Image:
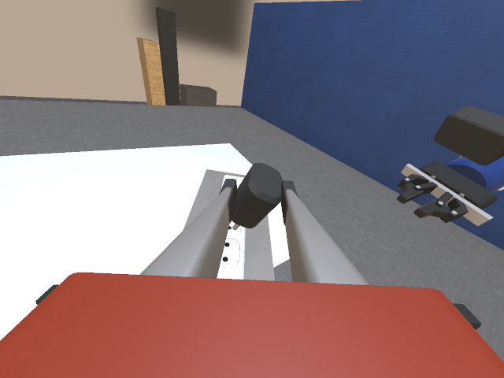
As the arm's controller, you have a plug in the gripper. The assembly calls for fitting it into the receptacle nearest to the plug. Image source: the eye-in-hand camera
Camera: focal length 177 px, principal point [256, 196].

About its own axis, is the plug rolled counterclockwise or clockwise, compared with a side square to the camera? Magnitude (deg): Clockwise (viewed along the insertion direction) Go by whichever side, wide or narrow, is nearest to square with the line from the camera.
Counterclockwise, 22 degrees

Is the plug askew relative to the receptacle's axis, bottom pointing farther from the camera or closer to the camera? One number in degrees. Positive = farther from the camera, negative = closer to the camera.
11

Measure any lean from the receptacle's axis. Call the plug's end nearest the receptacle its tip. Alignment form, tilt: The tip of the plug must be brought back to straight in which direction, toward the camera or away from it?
The tip must be brought back 11° toward the camera.

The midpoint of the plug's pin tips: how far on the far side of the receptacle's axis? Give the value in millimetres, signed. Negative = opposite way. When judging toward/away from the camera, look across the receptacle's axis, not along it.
-5

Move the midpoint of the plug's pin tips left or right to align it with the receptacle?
Left

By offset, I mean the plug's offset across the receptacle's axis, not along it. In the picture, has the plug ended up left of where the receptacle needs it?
No

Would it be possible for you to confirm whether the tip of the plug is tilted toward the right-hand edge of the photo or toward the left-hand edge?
It is tilted toward the left-hand edge.

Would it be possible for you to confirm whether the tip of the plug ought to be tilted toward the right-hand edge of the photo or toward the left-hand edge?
It ought to be tilted toward the right-hand edge.

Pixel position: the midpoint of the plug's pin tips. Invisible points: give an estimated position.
[236, 219]

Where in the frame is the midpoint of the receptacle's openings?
[226, 251]

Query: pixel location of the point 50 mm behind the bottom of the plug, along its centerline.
[262, 186]

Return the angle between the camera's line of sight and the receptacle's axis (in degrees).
34 degrees

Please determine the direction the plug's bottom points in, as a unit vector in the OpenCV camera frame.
[-0.46, 0.56, 0.69]

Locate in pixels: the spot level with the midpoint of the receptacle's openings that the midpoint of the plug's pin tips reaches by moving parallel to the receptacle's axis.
[229, 256]
